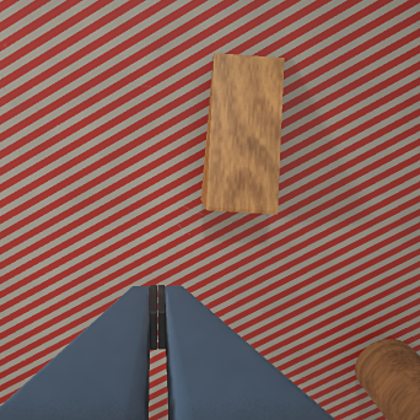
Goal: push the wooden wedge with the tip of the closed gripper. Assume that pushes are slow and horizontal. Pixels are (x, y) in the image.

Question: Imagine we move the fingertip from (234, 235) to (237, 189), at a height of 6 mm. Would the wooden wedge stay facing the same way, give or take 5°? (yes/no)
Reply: yes
